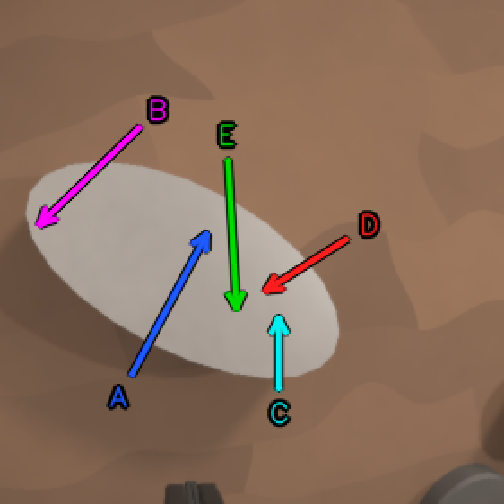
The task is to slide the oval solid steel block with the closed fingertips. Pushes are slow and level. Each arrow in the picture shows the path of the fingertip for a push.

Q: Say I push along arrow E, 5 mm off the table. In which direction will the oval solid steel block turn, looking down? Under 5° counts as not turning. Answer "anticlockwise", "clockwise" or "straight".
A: clockwise

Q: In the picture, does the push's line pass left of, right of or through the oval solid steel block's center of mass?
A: Right of it

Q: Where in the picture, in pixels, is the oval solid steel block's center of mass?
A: (186, 268)

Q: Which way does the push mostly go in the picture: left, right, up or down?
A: down

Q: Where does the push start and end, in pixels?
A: From (228, 160) to (236, 308)
